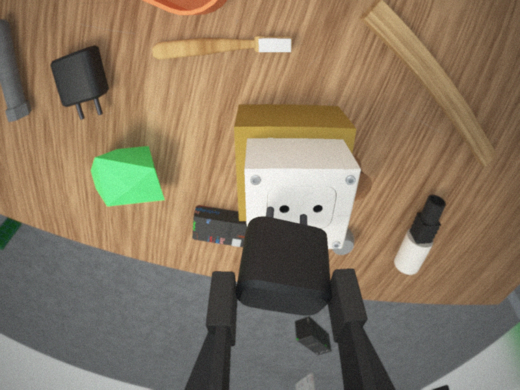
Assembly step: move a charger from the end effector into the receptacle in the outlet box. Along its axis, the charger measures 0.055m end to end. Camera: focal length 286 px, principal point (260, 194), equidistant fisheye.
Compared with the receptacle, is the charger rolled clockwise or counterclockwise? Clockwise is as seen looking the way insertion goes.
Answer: clockwise

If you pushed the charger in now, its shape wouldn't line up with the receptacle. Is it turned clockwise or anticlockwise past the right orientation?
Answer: It's turned clockwise past it.

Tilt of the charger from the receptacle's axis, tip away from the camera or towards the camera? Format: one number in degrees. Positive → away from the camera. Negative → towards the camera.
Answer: -6

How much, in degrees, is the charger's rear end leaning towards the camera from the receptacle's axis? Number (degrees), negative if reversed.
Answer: -6

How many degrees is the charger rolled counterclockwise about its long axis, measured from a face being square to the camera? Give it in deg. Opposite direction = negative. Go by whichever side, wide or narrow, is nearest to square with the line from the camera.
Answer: -15

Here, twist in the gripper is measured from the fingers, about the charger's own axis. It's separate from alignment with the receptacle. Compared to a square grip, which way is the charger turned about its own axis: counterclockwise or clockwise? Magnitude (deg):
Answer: clockwise, 13°

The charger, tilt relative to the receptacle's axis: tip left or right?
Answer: right
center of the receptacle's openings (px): (301, 209)
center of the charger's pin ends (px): (287, 212)
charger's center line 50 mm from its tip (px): (283, 293)
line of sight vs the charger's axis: 46°
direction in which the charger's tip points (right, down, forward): [0.09, -0.67, 0.74]
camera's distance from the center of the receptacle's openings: 16.0 cm
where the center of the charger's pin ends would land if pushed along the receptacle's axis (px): (286, 209)
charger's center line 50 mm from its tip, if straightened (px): (295, 286)
